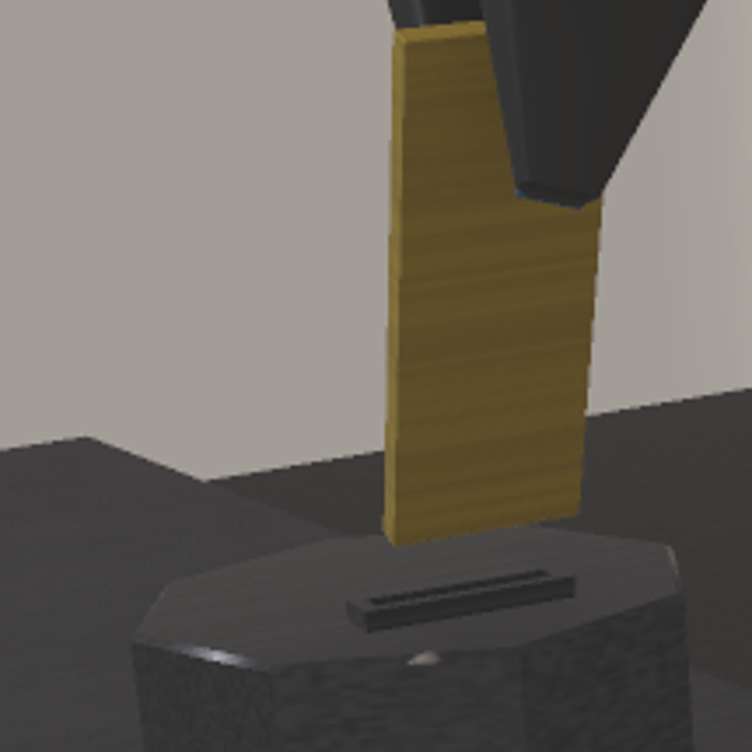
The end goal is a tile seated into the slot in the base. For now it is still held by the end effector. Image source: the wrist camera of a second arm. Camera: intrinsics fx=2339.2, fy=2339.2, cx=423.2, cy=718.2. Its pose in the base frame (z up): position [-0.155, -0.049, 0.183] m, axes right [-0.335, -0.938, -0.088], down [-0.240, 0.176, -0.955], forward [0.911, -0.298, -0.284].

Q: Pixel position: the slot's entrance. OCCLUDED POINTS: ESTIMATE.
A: [460, 587]
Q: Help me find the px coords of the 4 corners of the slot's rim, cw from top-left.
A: [365, 599], [542, 569], [554, 575], [374, 606]
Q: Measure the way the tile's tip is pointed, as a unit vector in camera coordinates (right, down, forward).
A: [-0.03, 0.80, 0.60]
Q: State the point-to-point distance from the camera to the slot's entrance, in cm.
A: 31.6 cm
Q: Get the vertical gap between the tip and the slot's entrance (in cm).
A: 1.1 cm
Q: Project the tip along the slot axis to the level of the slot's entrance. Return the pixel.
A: [488, 605]
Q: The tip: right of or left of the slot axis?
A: Right
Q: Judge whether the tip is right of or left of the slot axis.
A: Right
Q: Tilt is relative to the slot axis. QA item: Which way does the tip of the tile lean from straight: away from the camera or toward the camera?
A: The tip leans 20° away from the camera.
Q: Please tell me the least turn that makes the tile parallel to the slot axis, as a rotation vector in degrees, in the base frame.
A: [1, 21, 0]
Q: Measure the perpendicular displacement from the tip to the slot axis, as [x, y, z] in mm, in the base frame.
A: [11.7, -0.5, 0.0]
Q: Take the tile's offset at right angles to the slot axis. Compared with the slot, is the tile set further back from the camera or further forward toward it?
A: Further forward
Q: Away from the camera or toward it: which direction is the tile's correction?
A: Away from the camera.
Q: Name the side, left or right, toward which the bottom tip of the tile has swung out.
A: left
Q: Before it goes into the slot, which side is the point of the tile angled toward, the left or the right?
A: It's angled toward the left.
